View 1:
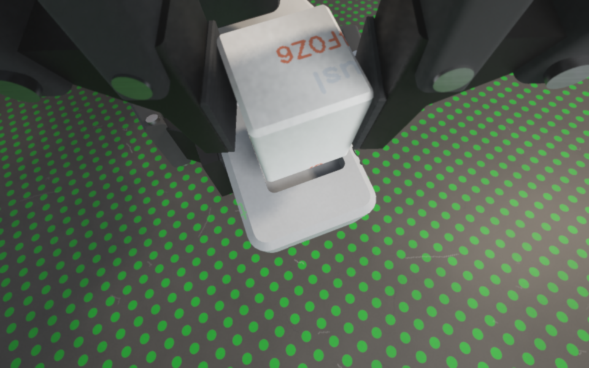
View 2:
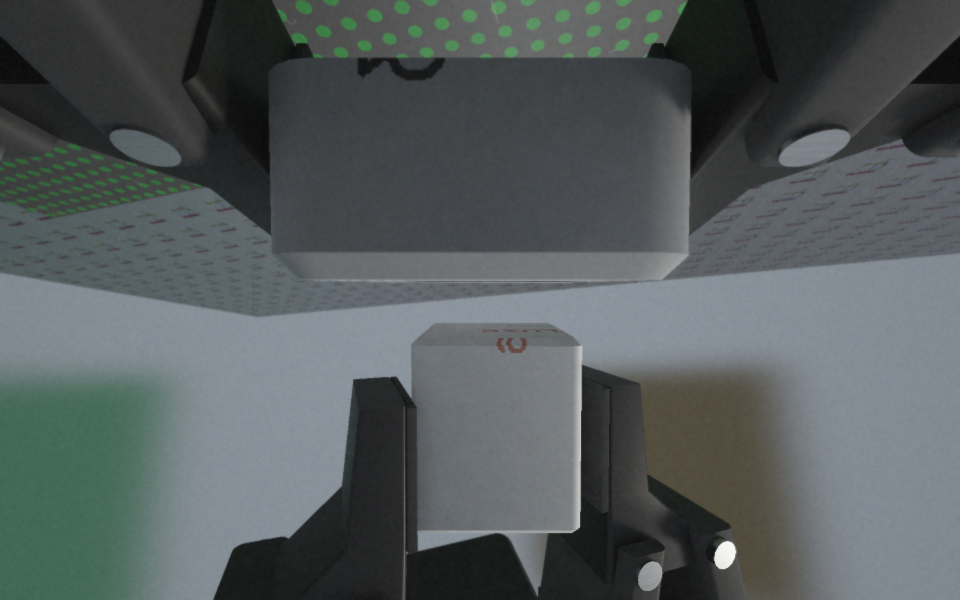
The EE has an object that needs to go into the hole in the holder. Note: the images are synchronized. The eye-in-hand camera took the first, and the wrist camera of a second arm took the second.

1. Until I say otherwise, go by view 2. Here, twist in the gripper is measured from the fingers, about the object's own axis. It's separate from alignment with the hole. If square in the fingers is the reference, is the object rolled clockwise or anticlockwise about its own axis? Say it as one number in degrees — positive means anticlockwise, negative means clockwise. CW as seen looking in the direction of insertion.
+19.0
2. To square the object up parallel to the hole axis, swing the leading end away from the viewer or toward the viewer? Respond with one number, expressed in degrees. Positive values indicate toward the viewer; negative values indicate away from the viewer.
0.0
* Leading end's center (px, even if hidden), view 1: (293, 133)
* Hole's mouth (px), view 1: (294, 145)
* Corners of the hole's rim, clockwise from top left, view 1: (244, 124), (316, 100), (347, 167), (269, 195)
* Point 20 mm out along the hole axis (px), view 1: (293, 108)
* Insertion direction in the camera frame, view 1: [0.01, 0.29, 0.96]
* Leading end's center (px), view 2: (493, 329)
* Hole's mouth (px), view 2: (494, 281)
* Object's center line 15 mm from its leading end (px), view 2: (493, 421)
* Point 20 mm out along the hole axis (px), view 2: (494, 405)
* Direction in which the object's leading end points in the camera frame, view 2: [0.00, -1.00, -0.04]
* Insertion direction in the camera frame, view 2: [0.00, -1.00, -0.04]
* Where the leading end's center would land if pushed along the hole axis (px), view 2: (493, 281)
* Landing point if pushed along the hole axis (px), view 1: (294, 145)
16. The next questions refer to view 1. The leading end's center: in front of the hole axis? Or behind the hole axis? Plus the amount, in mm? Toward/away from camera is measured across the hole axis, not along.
0 mm
